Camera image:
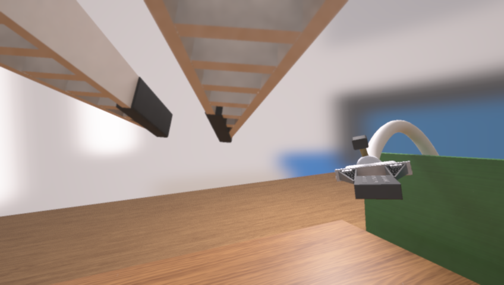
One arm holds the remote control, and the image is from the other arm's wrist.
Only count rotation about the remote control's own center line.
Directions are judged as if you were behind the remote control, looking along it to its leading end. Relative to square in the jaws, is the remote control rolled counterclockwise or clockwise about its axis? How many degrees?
Counterclockwise, 4°
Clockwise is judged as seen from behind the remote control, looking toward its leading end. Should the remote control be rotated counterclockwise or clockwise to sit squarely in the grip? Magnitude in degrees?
Clockwise, 4°
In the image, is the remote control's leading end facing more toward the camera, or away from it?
Toward
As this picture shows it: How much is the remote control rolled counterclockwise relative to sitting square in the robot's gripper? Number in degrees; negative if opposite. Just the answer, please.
-4
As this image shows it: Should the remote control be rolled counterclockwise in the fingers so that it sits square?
Yes
